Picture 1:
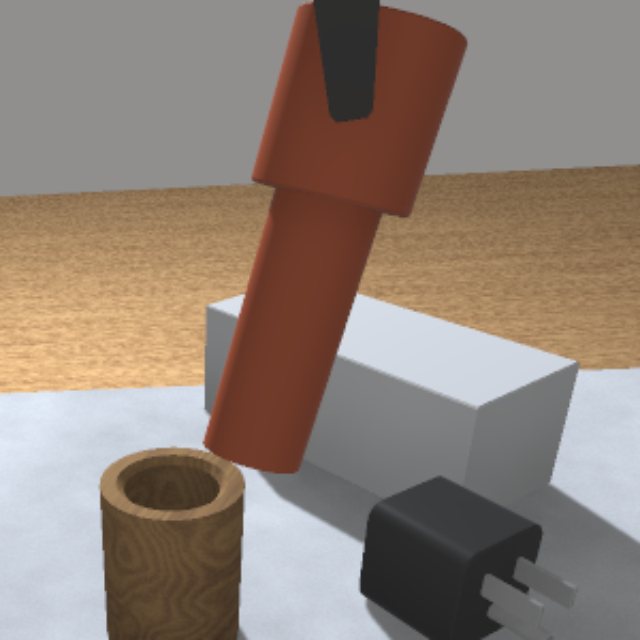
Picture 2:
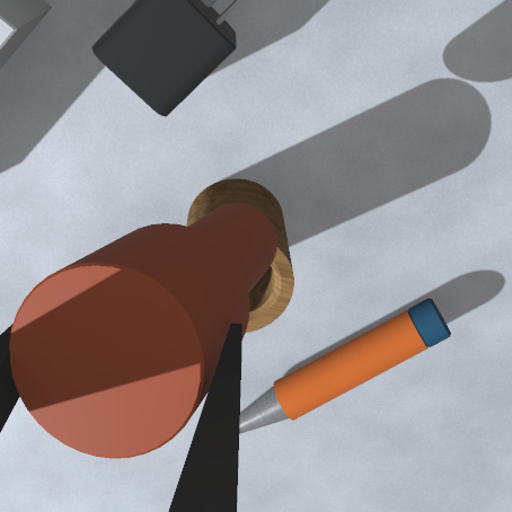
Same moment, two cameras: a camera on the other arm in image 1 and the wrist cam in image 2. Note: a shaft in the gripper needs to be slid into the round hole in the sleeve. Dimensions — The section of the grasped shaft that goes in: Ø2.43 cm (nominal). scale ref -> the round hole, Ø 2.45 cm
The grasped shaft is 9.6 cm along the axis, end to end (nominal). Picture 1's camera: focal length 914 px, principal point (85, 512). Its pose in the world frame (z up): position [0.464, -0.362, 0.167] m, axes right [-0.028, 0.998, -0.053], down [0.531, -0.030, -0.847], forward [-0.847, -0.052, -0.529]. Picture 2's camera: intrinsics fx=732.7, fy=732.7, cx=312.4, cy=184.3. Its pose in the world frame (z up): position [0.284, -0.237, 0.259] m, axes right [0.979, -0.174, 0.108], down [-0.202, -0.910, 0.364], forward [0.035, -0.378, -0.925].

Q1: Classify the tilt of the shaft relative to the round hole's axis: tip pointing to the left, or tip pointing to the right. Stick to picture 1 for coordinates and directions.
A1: Left
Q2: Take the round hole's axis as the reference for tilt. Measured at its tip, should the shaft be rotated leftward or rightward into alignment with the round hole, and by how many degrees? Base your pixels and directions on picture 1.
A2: Rightward, 14.2°
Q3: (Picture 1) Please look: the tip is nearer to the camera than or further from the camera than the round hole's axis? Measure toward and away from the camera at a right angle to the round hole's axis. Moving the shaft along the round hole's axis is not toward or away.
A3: Nearer
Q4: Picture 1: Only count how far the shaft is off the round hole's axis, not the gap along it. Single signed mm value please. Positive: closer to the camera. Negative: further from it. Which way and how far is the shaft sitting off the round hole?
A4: 2.3
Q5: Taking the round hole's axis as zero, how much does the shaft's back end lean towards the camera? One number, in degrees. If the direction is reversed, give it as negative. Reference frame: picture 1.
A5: -13.5
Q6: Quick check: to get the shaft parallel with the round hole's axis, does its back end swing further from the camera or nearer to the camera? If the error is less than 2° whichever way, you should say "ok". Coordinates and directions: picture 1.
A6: Nearer
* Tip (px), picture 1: (250, 455)
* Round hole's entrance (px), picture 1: (171, 481)
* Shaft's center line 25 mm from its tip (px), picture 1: (281, 356)
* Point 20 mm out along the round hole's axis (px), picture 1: (171, 410)
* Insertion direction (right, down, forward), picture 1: [0.05, 0.85, 0.53]
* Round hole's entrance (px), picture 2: (237, 284)
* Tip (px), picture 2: (237, 242)
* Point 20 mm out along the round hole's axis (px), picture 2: (238, 317)
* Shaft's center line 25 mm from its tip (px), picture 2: (215, 262)
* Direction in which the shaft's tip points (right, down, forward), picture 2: [0.14, -0.14, 0.98]
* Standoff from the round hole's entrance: 9.2 mm
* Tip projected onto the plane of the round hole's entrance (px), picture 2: (237, 229)
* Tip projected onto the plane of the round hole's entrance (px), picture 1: (249, 487)
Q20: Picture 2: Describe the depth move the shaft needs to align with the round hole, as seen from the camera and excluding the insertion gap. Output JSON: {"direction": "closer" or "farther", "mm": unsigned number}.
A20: {"direction": "farther", "mm": 19.7}
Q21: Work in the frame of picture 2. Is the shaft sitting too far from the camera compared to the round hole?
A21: No
